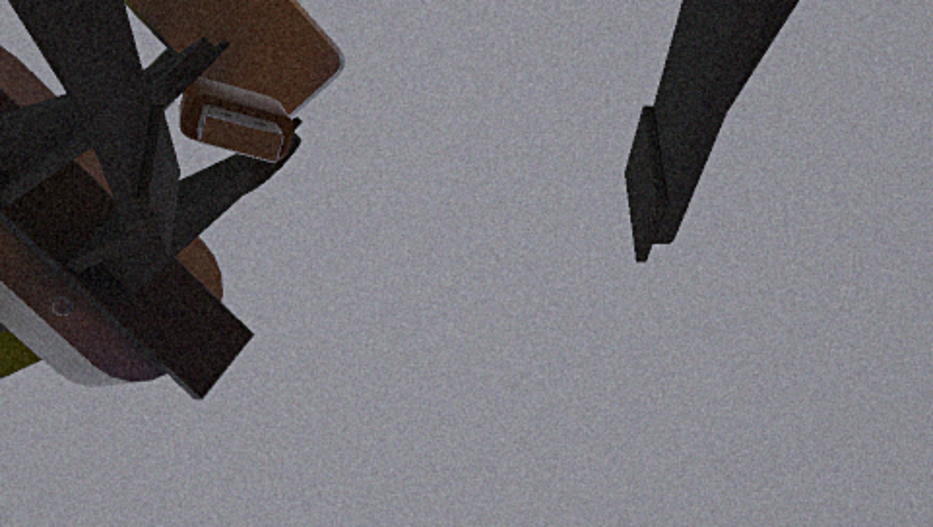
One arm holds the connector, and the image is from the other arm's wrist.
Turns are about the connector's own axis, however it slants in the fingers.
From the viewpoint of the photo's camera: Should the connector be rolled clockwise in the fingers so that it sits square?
Yes

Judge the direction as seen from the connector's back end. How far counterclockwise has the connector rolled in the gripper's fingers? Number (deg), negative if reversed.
-31

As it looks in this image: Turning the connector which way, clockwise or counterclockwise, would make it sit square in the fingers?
Clockwise

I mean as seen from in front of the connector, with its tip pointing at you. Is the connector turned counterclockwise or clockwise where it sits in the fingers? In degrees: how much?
31 deg counterclockwise
